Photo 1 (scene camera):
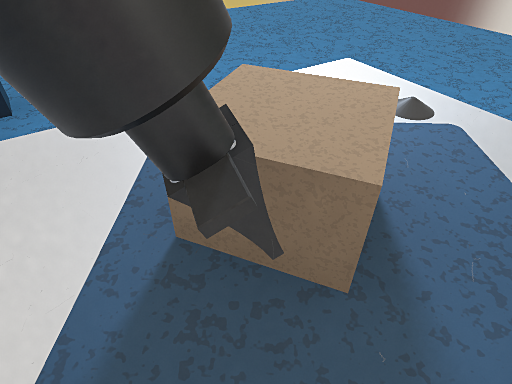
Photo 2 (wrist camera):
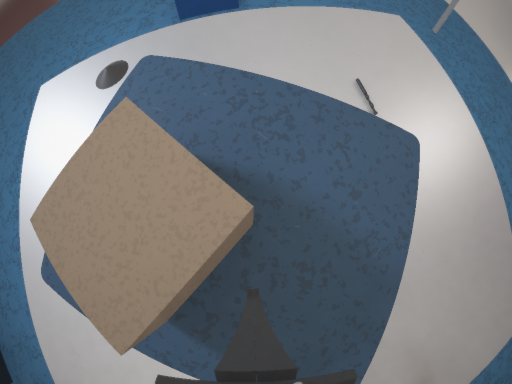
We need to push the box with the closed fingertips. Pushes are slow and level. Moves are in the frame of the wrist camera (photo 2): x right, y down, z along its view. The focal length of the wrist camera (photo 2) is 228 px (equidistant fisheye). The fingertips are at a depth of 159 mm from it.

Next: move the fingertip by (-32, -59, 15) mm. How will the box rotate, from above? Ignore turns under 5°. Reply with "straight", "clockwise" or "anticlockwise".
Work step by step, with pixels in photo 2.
The push goes from (253, 291) to (211, 210).
In photo 2, it goes mostly up.
The center of mass is at (139, 224). Projected to the push's height, it's at (130, 222).
The push's line passes right of the center of mass.
Pushing up, right of the center of mass, turns it counterclockwise.
Answer: anticlockwise
